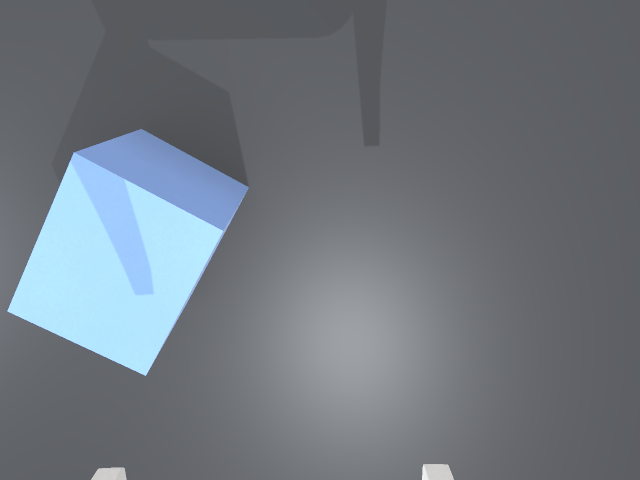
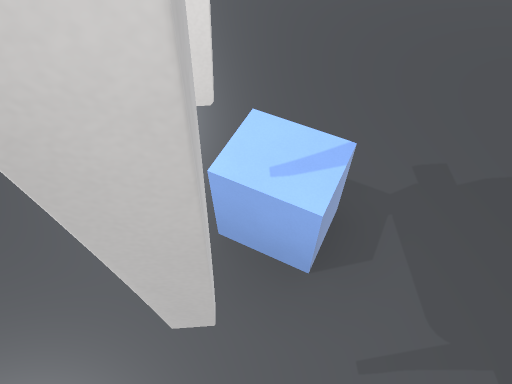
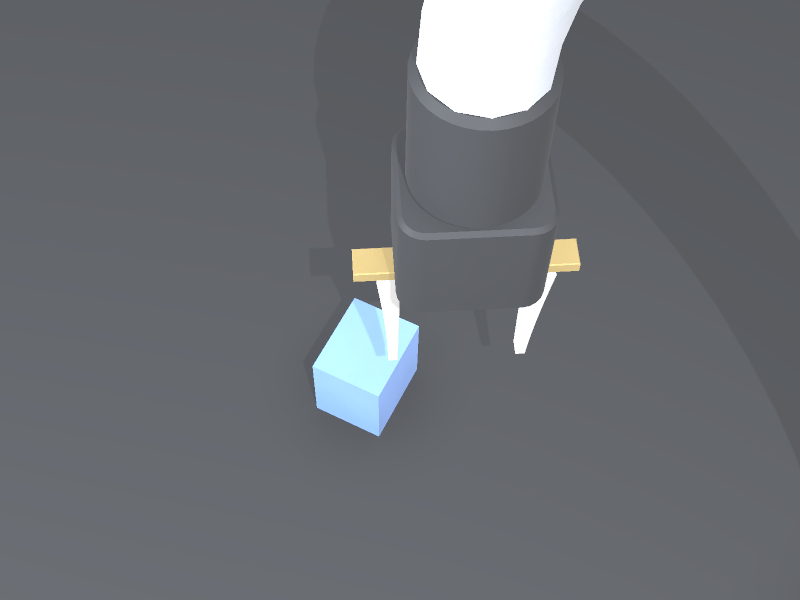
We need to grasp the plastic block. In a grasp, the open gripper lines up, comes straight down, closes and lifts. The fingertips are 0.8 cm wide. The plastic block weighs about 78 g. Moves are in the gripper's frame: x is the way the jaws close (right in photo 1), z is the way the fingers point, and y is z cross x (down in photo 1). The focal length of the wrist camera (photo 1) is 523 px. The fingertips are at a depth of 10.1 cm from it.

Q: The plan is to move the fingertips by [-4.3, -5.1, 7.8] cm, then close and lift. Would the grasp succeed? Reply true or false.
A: false
